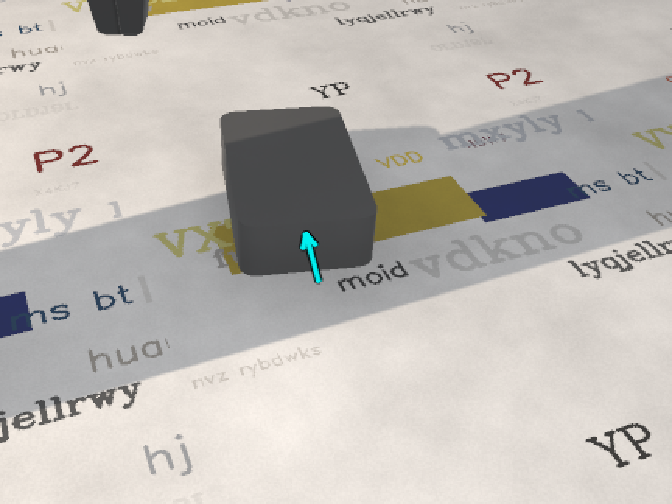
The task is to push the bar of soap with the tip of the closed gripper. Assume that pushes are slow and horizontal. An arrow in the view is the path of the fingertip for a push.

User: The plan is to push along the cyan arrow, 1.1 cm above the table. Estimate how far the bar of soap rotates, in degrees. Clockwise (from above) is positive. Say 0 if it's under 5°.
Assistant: 0
